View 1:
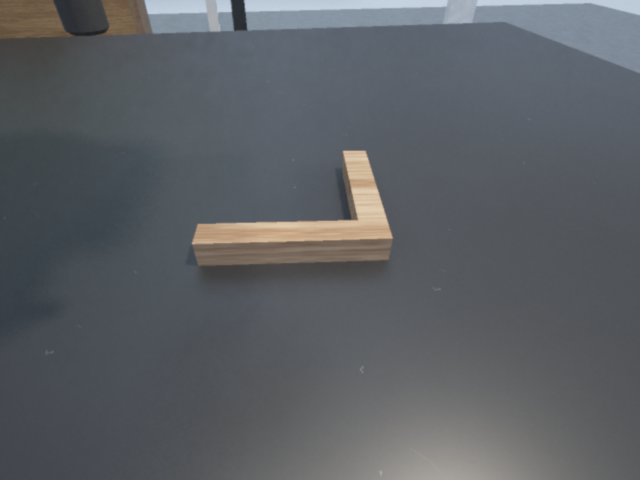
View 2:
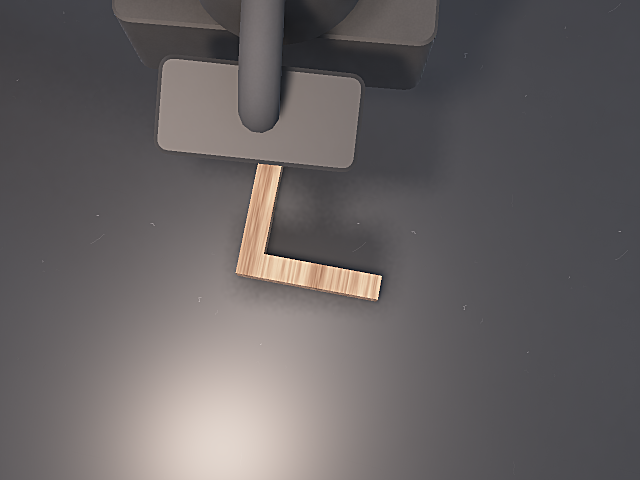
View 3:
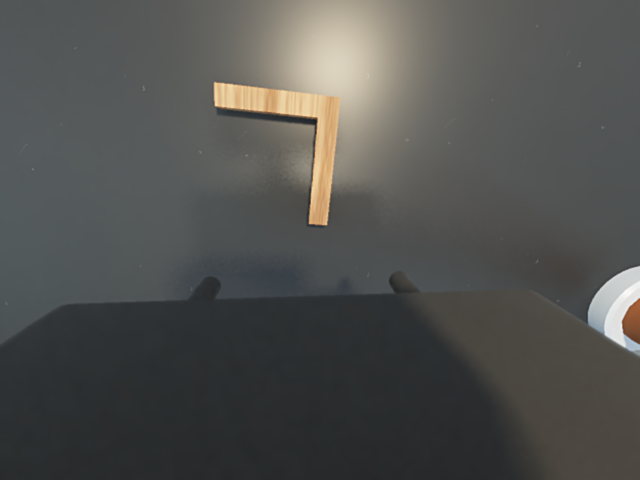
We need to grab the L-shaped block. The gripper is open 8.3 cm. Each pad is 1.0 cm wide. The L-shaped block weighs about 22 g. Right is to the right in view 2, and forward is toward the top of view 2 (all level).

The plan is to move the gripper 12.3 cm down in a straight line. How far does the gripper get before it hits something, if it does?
About 11.0 cm
